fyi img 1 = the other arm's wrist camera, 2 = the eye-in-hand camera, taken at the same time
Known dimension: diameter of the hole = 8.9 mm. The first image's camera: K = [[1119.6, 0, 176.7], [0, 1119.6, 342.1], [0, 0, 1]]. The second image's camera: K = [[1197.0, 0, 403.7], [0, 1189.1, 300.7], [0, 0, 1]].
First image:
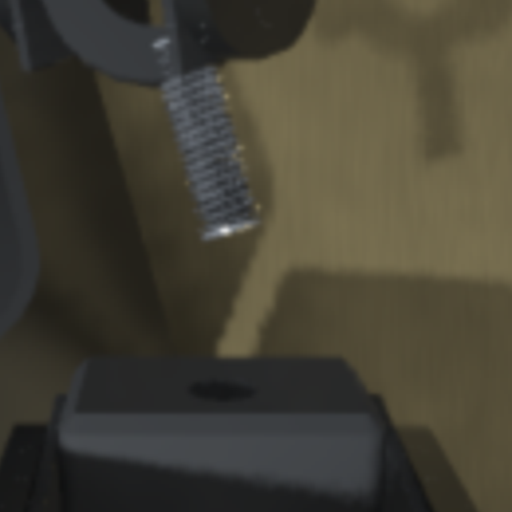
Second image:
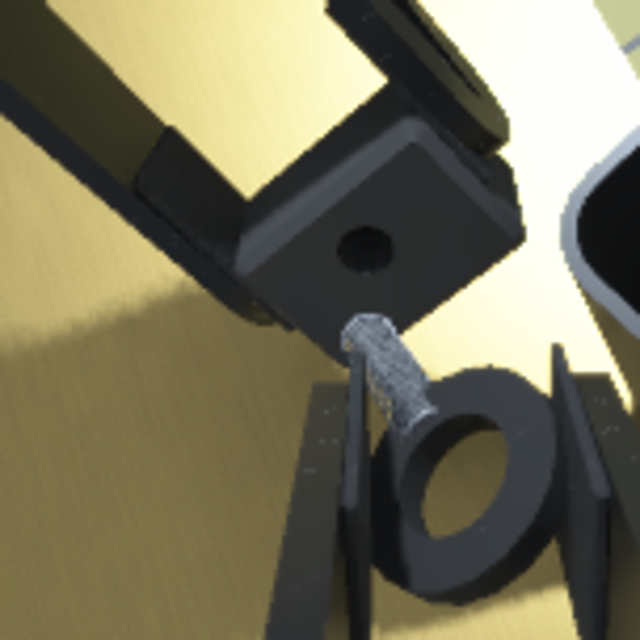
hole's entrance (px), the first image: (222, 389)
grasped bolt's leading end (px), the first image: (233, 231)
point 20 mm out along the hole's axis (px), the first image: (224, 233)
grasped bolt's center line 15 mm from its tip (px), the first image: (199, 113)
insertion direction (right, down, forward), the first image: [0.00, 0.96, 0.27]
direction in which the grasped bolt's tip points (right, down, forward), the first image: [0.28, 0.96, 0.05]
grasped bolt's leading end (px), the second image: (365, 335)
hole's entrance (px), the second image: (366, 251)
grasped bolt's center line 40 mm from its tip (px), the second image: (486, 516)
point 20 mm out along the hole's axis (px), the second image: (365, 325)
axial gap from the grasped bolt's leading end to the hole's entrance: 20.0 mm
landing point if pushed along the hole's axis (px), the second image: (366, 260)
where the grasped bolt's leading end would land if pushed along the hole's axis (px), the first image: (230, 386)
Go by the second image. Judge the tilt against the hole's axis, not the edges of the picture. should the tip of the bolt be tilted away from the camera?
no
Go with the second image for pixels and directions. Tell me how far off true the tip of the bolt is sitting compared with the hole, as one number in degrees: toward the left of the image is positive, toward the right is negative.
21°
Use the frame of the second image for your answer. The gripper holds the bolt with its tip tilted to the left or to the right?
The tip is tilted to the left.
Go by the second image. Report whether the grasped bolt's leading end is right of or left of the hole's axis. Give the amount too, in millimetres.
right, 0.1 mm
